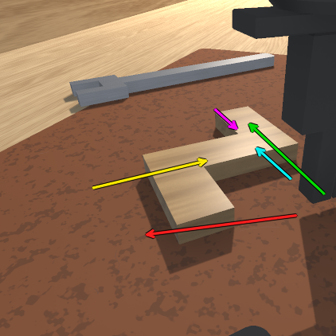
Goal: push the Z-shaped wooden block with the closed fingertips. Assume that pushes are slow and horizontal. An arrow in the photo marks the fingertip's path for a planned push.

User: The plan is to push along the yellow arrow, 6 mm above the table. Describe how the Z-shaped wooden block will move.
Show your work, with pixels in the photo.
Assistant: The push goes from (93, 187) to (205, 160).
In the photo, it goes mostly right.
The center of mass is at (222, 157).
The push's line passes through the center of mass.
Pushing right, through the center of mass, slides it with almost no turn.
Answer: It slides along with almost no turn.
